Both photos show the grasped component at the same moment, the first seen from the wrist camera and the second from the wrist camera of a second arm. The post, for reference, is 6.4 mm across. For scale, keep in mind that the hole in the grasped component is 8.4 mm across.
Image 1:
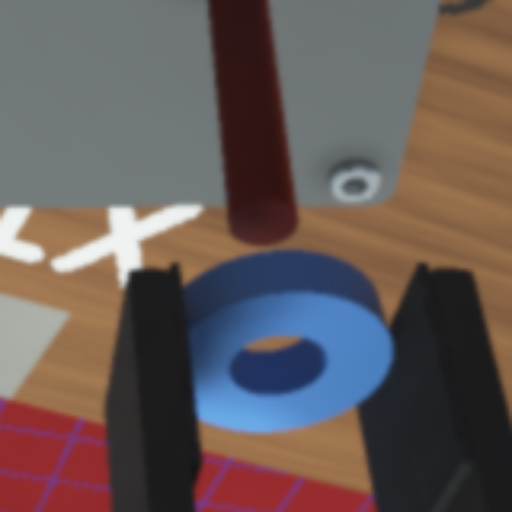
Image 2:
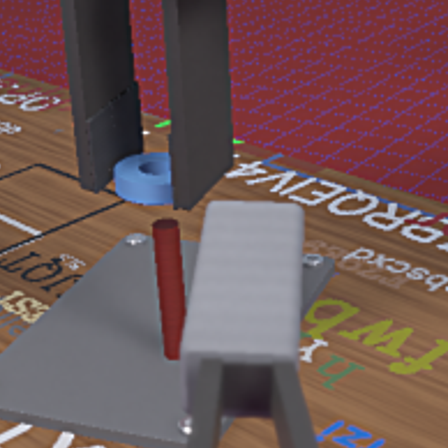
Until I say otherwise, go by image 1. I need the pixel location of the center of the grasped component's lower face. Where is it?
(269, 321)

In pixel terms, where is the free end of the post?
(263, 223)

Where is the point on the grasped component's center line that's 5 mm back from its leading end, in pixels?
(277, 365)

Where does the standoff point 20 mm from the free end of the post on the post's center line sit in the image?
(284, 401)

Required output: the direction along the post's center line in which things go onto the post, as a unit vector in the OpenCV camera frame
[0.06, -0.75, 0.65]

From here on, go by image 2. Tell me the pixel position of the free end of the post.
(165, 223)

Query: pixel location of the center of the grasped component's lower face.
(157, 188)

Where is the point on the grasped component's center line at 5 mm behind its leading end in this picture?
(157, 168)

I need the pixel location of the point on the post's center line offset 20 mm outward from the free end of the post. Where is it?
(158, 142)

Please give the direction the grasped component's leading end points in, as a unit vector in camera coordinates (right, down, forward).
[-0.03, 0.92, 0.38]

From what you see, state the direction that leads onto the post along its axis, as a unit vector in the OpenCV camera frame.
[0.04, 0.92, 0.38]

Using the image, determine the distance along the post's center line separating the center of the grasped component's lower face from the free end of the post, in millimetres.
10 mm

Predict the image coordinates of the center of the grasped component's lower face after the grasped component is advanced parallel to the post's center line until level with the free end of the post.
(161, 227)

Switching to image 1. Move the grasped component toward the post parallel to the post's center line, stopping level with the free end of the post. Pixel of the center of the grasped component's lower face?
(260, 239)

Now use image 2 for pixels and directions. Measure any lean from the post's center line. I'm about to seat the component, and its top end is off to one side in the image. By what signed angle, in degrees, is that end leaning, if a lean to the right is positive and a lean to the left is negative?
4°

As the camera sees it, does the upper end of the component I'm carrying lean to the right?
Yes

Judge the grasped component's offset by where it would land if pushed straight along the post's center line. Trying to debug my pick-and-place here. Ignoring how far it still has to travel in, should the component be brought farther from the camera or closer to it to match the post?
Farther

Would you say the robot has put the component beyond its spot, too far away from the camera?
No

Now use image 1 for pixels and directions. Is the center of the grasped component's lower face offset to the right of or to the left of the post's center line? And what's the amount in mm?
0 mm

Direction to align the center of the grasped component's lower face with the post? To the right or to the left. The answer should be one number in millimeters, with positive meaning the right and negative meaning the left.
0

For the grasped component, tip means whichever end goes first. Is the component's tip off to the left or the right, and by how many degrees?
The left, 4°

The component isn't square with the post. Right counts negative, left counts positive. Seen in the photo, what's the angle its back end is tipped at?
-4°

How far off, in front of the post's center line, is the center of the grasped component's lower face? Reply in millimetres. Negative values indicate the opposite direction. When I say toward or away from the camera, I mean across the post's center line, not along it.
-2

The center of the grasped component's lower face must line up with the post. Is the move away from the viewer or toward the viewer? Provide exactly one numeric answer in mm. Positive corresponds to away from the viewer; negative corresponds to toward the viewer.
-2
